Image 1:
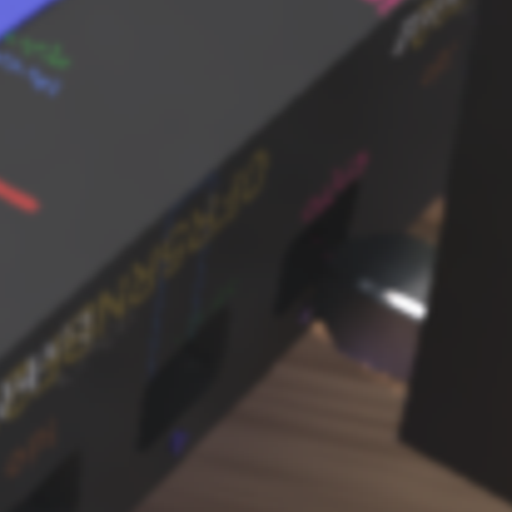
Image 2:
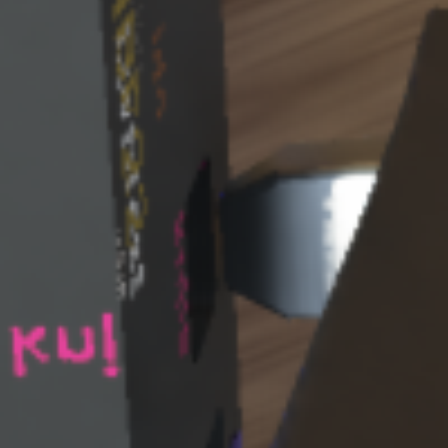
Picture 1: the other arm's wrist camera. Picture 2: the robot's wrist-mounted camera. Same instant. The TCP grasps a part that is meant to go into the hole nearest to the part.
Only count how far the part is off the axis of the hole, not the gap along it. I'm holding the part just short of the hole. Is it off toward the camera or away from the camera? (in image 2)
It's off away from the camera.
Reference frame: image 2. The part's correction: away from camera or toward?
Toward the camera.
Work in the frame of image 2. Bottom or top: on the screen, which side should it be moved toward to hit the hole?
bottom
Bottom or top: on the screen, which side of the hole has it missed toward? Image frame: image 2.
top
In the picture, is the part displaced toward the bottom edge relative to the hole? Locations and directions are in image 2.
No
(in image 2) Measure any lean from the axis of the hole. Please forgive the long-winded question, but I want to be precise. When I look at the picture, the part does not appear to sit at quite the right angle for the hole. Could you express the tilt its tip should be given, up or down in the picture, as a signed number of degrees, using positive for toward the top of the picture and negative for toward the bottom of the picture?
+4°
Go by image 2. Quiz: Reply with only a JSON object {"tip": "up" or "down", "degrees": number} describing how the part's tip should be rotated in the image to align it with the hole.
{"tip": "up", "degrees": 4}
